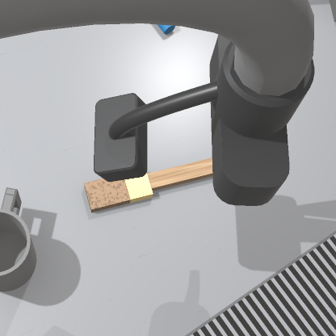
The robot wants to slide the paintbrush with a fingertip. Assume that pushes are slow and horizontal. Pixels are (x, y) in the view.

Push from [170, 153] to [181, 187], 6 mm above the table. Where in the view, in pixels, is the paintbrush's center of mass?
[146, 183]

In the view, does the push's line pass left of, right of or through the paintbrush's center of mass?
Right of it

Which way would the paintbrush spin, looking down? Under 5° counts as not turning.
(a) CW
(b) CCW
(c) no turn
a
